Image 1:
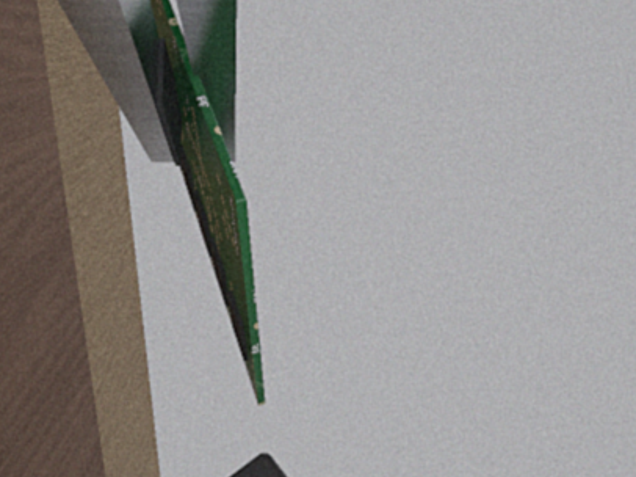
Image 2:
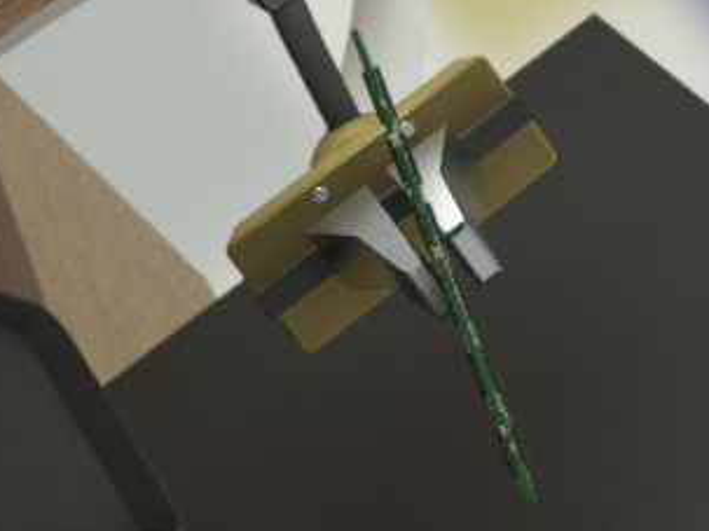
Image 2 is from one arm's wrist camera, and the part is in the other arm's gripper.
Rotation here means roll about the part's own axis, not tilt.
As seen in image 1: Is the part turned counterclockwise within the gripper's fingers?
Yes
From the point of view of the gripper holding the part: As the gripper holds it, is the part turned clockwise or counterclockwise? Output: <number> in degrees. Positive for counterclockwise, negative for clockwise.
17
